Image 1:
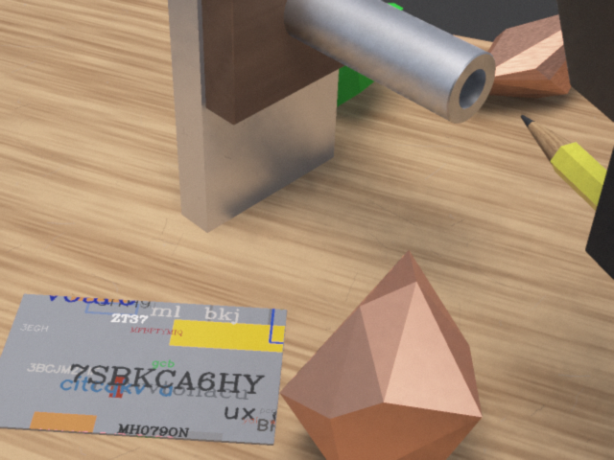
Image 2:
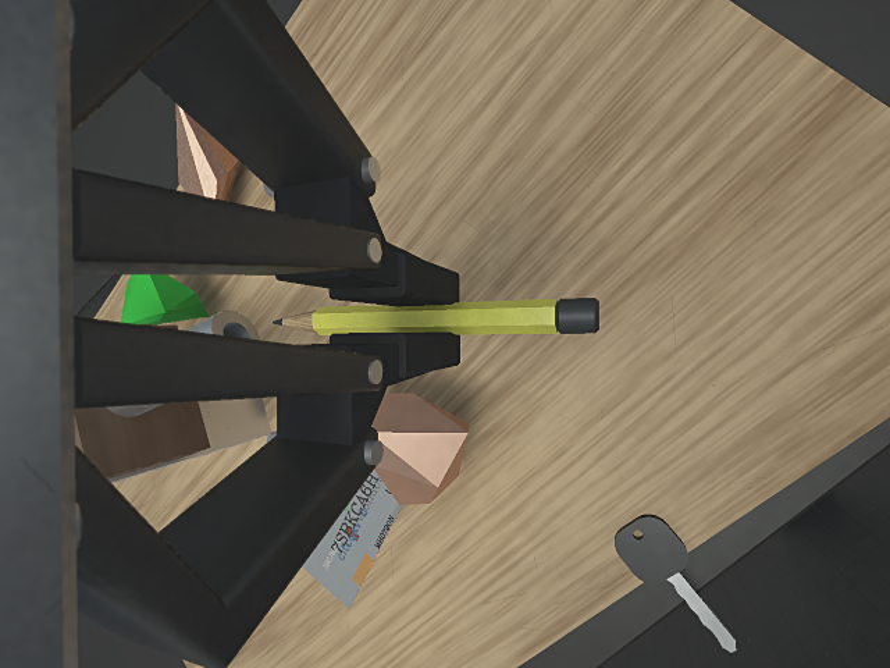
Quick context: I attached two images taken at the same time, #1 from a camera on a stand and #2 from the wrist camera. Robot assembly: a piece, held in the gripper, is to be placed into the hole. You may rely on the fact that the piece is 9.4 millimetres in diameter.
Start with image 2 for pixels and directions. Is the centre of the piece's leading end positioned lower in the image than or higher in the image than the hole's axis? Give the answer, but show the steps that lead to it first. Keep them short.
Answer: Leading end at x=273, y=322, hole at x=237, y=337
Gap along the axis ≈ 17.4 mm
Pushed straight in, it lands at x=238, y=339
Its miss has a component of 2.2 px toward the bottom of the picture
Scale that way ≈ 2.82 px/mm
Offset = 2.2 / 2.82 = 0.8 mm
=> lower

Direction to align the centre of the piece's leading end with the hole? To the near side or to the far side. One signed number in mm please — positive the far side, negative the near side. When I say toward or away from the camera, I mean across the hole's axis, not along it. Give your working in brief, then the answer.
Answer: Image 2: leading end at x=273, y=322, hole at x=237, y=337
Image 1: leading end at x=521, y=116, hole at x=472, y=88
Let g be the gap along the axis, d the offset away from image 2's camera, and s the offset downward in image 2
s ≈ 0.8 mm
In image 2 it looks 12.4 mm out along the axis: 0.73 g + 0.69 d = 12.4
In image 1 it looks 0.5 mm across the axis (down is positive): 0.55 d + 0.83 s = 0.5
Solving: g = 17.3 mm, d = -0.3 mm
=> 0.3

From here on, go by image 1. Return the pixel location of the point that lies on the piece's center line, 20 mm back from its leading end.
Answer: x=565, y=157

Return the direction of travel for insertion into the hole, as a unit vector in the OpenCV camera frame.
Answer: [-0.71, -0.47, 0.52]

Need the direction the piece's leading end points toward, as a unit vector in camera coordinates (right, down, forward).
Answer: [-0.43, -0.60, 0.67]

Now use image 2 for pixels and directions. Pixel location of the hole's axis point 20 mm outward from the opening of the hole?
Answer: x=278, y=317

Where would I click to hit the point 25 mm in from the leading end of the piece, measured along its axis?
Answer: x=333, y=321

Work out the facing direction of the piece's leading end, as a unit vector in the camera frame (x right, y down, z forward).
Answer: [-0.93, 0.01, 0.36]

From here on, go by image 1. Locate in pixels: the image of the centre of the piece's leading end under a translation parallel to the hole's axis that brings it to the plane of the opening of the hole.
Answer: x=470, y=89

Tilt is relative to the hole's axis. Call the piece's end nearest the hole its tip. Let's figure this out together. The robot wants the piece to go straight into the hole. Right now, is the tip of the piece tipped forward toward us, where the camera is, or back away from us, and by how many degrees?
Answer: Back away from us, 16 degrees.

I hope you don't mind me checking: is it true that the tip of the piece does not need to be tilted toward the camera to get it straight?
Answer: No
